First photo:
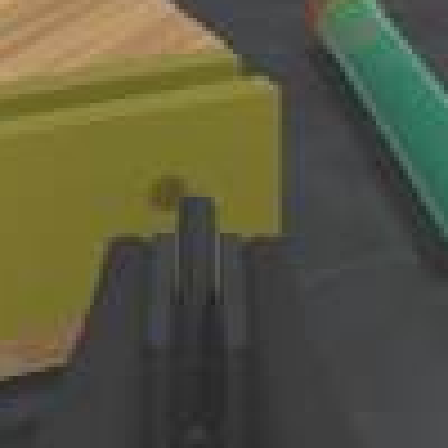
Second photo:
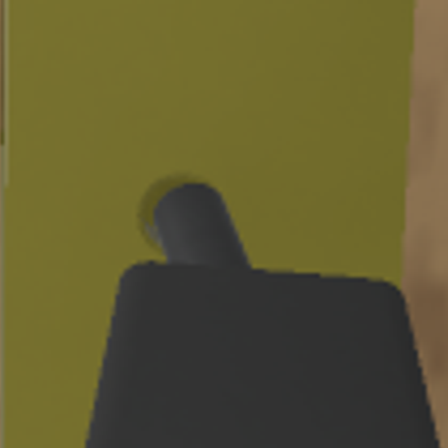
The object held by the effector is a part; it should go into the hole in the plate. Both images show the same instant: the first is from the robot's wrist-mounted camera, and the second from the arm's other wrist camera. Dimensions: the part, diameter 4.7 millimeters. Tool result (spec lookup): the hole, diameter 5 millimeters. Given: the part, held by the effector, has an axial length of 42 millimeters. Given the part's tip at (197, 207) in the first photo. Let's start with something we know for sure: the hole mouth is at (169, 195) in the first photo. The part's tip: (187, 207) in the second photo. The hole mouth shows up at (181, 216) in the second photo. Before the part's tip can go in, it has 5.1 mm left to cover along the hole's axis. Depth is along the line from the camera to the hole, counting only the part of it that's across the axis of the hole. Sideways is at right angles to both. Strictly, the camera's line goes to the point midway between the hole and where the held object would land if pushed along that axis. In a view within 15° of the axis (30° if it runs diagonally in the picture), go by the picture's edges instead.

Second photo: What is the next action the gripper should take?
Tilt the part's back end 7.0 degrees left and 22.0 degrees up in the image, pivoting on its tip. Shift the part 1.7 mm down in the image. Then slide it straight in.
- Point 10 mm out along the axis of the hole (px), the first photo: (199, 228)
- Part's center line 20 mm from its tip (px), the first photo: (197, 309)
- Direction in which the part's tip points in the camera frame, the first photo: [0.00, -0.60, 0.80]
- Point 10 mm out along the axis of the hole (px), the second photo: (198, 252)
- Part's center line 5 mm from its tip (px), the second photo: (205, 253)
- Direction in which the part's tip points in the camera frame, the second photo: [-0.24, -0.57, 0.78]
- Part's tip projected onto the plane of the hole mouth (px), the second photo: (179, 190)
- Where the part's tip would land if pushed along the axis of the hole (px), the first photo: (181, 191)
